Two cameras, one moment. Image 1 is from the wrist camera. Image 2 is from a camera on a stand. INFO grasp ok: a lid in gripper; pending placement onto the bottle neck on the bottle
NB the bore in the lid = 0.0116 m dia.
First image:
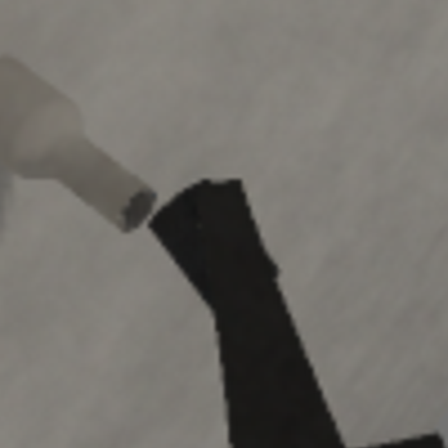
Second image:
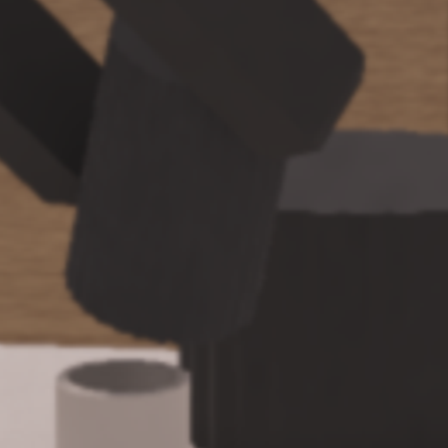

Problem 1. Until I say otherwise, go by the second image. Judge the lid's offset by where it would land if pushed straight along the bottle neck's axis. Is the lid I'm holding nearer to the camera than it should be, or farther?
It's farther than it should be.
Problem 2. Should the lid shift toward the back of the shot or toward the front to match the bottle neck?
Toward the front
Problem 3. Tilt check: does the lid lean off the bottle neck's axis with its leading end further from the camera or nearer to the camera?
Further
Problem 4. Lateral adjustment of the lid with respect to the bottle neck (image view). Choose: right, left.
Left
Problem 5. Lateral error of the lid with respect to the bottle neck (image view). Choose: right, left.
Right
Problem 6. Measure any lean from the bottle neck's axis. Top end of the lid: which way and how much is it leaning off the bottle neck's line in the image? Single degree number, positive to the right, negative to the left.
10°
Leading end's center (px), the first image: (179, 203)
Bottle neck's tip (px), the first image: (137, 210)
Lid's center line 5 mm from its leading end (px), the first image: (194, 222)
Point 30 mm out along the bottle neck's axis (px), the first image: (246, 295)
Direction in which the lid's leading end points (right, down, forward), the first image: [-0.60, -0.78, 0.17]
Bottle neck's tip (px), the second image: (122, 376)
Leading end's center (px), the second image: (160, 288)
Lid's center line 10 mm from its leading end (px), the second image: (180, 186)
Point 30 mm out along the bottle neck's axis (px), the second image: (119, 11)
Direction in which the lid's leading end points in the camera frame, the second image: [-0.19, 0.85, 0.50]
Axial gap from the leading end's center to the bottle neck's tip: 5.7 mm
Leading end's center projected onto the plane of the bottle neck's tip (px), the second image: (160, 356)
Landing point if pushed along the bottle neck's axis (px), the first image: (159, 188)
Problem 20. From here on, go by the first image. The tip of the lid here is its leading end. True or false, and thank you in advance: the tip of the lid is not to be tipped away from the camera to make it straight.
False
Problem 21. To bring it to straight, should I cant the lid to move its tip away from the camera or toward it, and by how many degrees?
Tip away from the camera, 15°
